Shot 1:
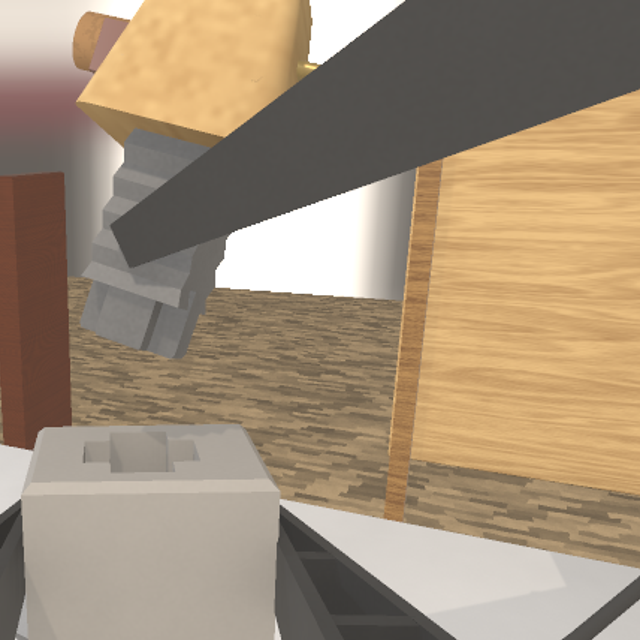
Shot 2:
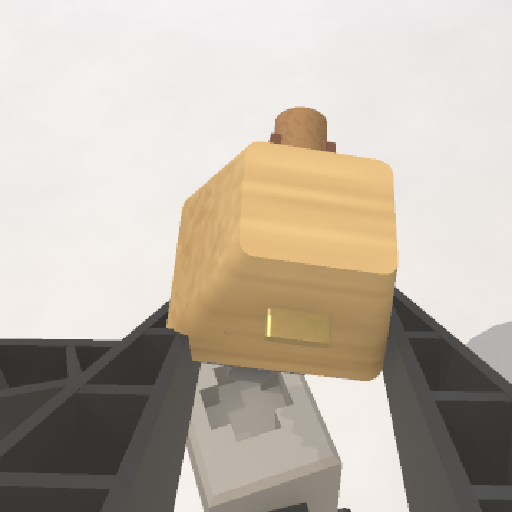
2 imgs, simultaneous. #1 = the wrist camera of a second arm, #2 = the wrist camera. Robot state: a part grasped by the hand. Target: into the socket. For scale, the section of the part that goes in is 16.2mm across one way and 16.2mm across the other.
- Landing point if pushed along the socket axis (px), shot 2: (250, 390)
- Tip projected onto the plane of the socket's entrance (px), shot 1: (132, 447)
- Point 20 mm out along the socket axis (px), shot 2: (242, 342)
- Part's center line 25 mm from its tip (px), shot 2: (272, 295)
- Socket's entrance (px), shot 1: (140, 450)

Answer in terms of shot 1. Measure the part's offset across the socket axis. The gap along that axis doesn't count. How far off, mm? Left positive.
1 mm

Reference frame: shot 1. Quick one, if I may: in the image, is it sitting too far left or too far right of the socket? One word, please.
left
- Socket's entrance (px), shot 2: (245, 397)
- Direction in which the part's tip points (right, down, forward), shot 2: [-0.17, 0.53, 0.83]
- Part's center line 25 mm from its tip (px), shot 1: (182, 191)
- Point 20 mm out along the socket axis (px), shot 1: (139, 330)
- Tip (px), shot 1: (131, 343)
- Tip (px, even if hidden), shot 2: (247, 342)

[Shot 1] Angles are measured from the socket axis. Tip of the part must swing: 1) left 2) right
2

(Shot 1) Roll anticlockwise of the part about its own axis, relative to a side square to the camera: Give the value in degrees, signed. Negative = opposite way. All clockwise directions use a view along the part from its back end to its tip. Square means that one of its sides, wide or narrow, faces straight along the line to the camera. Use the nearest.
-15.8
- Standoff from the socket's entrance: 1.8 cm

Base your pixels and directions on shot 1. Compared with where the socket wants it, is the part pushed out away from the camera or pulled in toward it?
Pushed out

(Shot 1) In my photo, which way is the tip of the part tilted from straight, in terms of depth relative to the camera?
Toward the camera

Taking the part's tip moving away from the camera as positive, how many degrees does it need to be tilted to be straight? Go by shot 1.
7.6°

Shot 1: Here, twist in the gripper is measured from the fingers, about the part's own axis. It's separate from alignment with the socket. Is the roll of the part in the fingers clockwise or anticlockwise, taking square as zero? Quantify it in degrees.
1.8° clockwise

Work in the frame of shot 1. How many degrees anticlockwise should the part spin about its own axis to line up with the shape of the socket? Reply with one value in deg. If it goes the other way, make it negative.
20.3
